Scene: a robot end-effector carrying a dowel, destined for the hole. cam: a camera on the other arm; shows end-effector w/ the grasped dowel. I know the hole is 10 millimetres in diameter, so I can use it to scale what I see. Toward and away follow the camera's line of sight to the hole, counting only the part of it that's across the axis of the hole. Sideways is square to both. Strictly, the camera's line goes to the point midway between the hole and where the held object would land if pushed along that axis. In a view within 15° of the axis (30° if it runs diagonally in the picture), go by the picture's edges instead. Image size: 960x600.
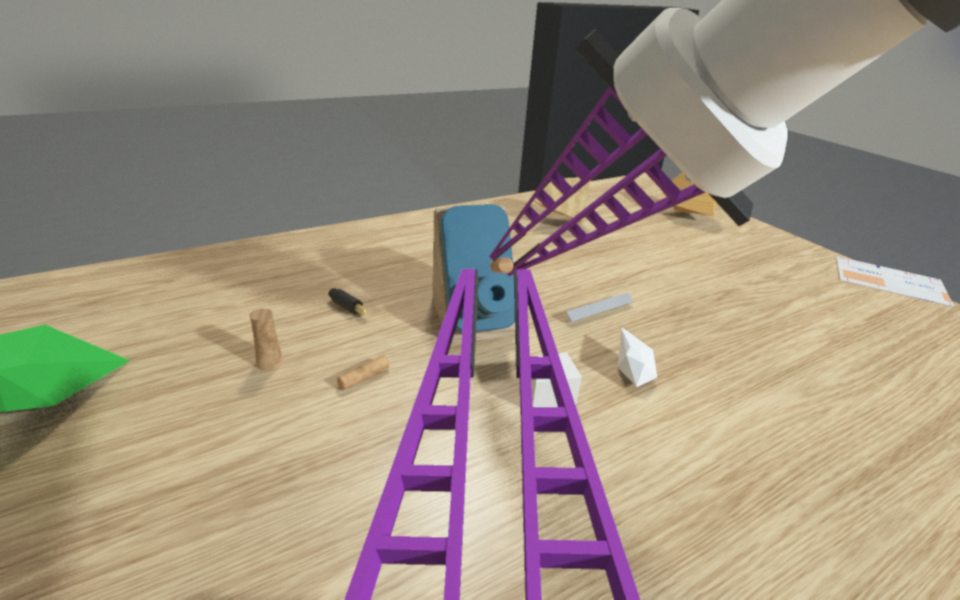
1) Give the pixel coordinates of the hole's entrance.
(497, 293)

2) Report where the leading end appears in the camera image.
(496, 265)

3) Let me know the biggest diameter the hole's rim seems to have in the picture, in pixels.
16 px

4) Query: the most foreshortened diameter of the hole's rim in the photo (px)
15 px

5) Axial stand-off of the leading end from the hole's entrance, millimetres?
13.8 mm

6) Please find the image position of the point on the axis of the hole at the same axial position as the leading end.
(503, 290)

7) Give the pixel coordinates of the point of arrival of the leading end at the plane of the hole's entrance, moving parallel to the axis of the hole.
(491, 268)

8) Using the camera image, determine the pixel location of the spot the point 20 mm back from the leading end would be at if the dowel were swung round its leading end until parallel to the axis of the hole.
(505, 260)

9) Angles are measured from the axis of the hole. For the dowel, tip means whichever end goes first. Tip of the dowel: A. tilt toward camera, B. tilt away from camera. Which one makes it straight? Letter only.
A

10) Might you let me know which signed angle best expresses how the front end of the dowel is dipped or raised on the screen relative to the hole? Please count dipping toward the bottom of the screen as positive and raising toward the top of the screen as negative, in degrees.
-4°

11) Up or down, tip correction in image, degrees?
Down 4°

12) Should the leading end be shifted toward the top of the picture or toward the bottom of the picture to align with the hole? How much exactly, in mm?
down, 15.7 mm

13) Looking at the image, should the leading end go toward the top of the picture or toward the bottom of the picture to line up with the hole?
down
